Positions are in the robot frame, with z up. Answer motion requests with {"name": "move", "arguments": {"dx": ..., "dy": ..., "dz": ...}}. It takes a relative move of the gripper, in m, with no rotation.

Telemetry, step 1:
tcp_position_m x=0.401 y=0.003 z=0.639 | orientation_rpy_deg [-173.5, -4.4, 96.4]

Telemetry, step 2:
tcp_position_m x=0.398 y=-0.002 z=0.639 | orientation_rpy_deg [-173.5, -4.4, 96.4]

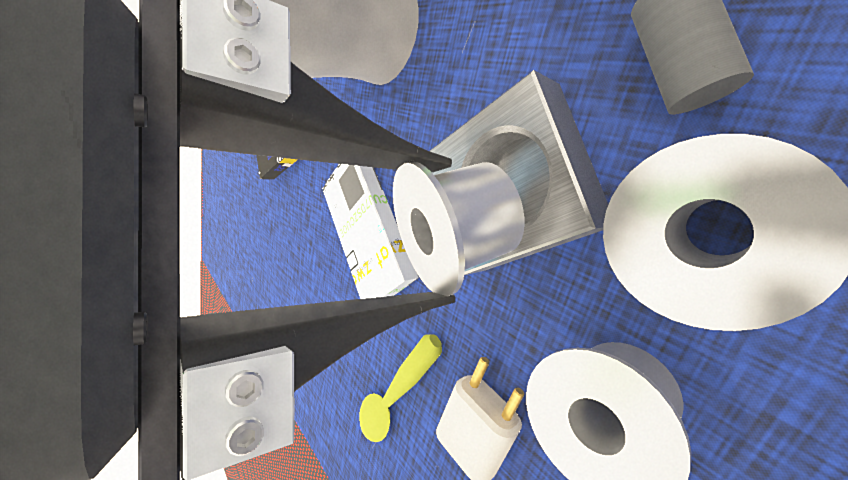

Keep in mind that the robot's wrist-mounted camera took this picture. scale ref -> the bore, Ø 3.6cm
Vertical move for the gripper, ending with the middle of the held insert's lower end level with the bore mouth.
{"name": "move", "arguments": {"dx": 0.000, "dy": 0.000, "dz": -0.007}}

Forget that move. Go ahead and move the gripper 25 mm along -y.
{"name": "move", "arguments": {"dx": 0.000, "dy": -0.025, "dz": 0.000}}

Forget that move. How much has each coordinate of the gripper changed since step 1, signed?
x=-0.003 y=-0.005 z=0.000

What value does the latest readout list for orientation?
[-173.5, -4.4, 96.4]
